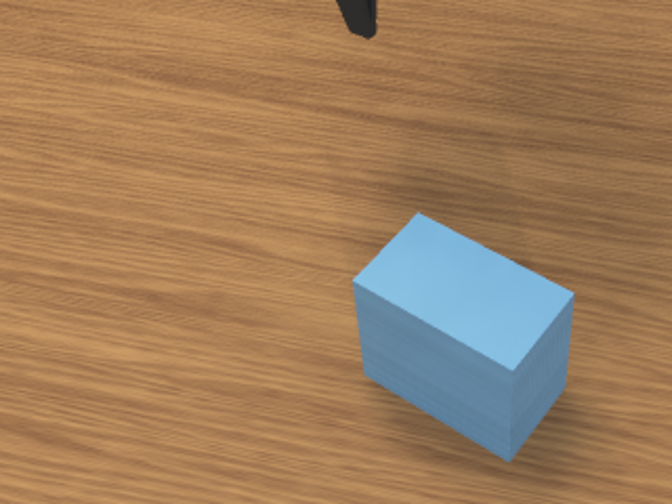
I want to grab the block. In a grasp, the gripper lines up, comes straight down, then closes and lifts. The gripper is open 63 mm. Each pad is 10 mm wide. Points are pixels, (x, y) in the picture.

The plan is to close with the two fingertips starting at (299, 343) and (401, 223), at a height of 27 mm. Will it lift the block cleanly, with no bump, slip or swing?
No
